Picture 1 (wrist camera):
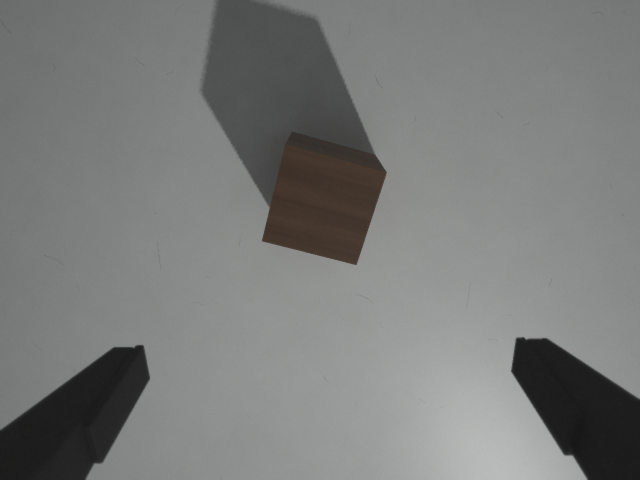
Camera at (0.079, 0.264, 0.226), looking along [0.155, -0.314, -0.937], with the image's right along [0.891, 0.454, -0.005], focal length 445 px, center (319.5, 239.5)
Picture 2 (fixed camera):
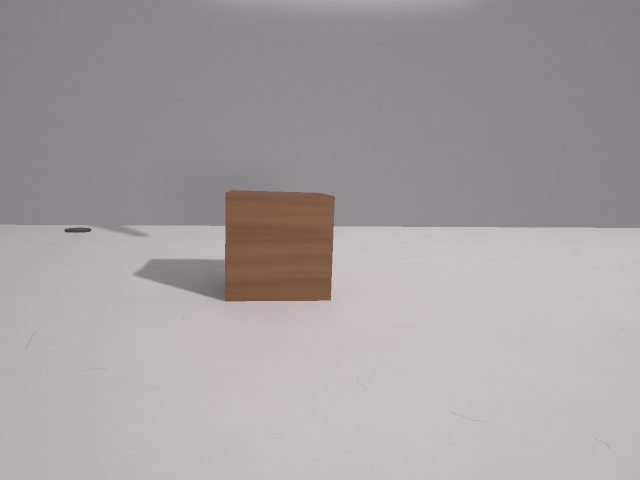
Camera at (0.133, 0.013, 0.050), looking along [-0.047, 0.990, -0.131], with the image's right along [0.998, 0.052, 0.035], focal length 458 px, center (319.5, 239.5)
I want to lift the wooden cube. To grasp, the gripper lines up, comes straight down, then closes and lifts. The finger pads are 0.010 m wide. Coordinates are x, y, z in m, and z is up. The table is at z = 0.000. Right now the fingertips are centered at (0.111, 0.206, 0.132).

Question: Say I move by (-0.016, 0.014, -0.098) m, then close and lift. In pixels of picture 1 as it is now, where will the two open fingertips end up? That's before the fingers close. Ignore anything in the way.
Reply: (204, 188) and (411, 183)

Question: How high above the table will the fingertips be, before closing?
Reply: 0.034 m

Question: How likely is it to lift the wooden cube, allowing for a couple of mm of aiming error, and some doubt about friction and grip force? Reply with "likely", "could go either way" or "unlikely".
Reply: likely
